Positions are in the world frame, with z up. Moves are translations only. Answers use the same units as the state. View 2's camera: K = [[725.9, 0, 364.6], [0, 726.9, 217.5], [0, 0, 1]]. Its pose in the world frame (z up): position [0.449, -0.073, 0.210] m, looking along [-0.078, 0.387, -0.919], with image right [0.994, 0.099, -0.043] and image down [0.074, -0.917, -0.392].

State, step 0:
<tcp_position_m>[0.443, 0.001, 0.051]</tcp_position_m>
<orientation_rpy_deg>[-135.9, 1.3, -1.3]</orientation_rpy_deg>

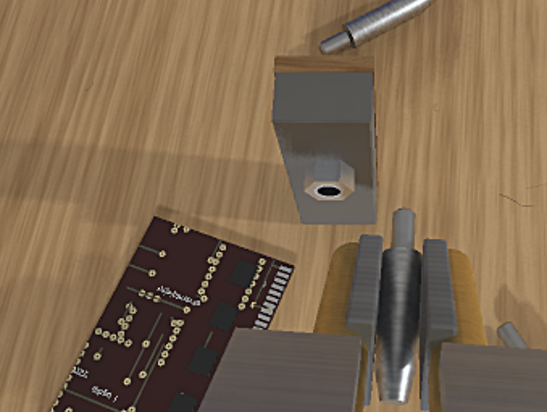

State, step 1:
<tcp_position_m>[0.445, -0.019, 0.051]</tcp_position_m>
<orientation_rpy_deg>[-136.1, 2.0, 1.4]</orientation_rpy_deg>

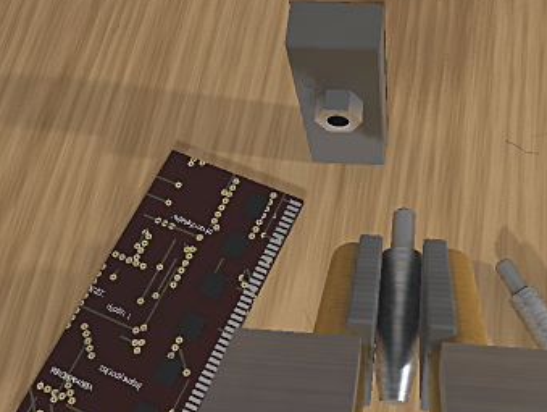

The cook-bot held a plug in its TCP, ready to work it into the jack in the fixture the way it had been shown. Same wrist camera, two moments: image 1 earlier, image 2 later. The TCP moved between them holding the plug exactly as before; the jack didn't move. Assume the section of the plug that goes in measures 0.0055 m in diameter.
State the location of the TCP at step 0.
[0.443, 0.001, 0.051]
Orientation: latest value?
[-136.1, 2.0, 1.4]
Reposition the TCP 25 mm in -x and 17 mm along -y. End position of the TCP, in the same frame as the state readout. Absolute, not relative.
[0.420, -0.036, 0.051]
